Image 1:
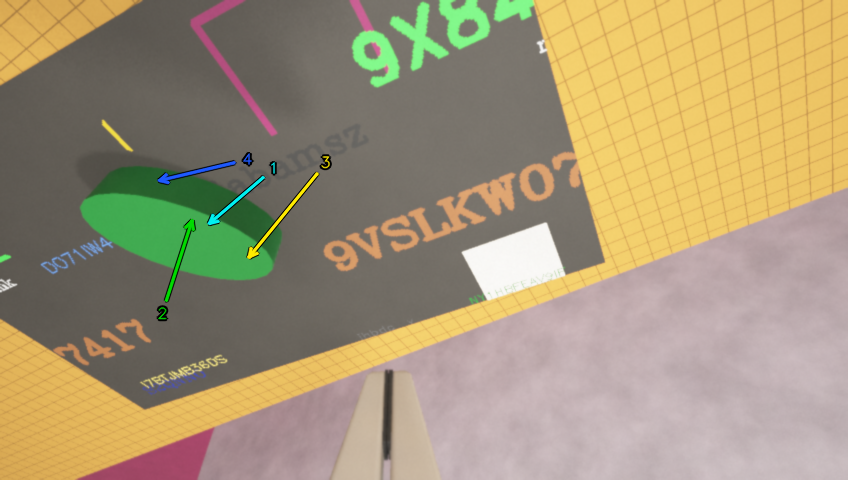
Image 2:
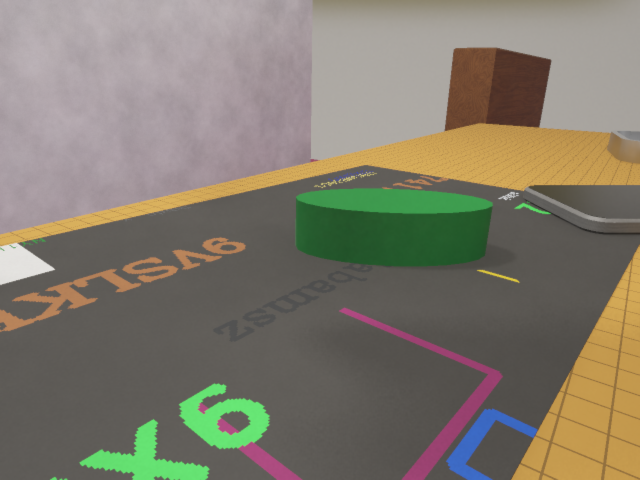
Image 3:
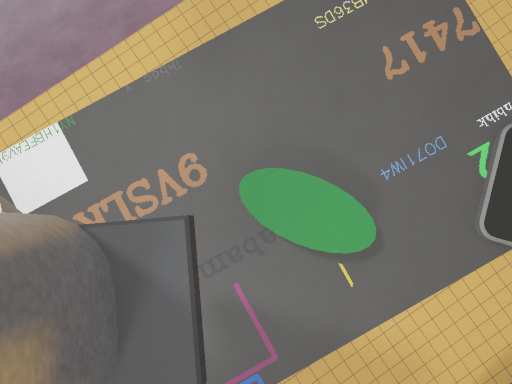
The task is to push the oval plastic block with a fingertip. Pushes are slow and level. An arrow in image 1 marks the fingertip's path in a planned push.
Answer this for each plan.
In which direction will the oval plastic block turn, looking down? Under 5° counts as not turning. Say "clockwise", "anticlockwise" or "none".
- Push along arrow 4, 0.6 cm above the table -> anticlockwise
